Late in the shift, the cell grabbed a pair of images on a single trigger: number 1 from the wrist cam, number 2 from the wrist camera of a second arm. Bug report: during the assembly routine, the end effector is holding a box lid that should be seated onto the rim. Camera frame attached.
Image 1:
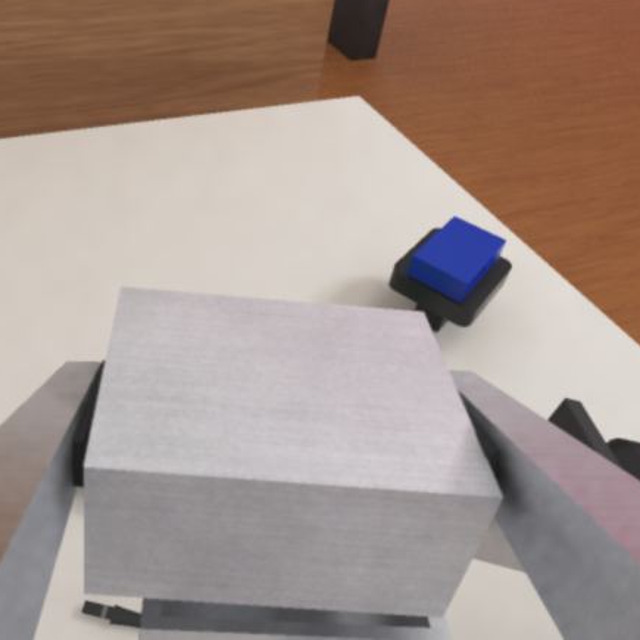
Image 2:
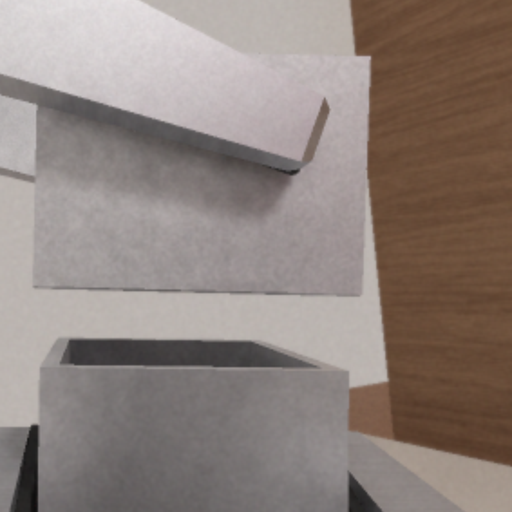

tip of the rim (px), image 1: [287, 536]
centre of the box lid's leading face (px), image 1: [257, 496]
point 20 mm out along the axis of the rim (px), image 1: [301, 463]
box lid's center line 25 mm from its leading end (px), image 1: [279, 393]
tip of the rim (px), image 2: [172, 350]
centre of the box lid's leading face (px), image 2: [174, 283]
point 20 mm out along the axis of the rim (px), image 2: [174, 213]
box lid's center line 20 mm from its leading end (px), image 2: [178, 152]
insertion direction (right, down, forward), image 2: [-0.01, 1.00, -0.02]
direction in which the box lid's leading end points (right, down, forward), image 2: [-0.03, 1.00, 0.03]
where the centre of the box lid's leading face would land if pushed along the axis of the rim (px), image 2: [173, 347]
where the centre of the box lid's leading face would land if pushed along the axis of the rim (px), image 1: [252, 530]

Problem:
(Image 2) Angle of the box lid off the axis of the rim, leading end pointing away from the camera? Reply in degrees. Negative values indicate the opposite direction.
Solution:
2

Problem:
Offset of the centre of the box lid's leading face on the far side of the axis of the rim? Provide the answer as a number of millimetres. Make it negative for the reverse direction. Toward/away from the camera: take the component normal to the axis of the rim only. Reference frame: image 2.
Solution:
6.3

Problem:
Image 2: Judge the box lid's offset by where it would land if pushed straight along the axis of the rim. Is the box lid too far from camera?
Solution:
Yes

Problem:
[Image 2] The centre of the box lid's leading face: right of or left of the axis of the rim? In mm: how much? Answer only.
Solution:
right, 0.2 mm

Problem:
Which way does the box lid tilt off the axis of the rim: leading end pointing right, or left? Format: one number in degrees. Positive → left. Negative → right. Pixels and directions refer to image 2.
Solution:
1
